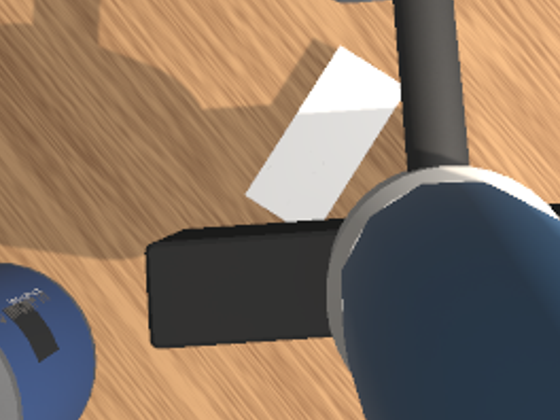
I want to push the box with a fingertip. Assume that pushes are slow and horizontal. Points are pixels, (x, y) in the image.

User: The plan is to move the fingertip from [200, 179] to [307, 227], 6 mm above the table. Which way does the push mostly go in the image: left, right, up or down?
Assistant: right

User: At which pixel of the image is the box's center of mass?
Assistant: [326, 141]

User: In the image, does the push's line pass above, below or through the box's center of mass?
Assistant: Below it

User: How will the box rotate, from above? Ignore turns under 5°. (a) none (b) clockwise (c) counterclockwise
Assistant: c
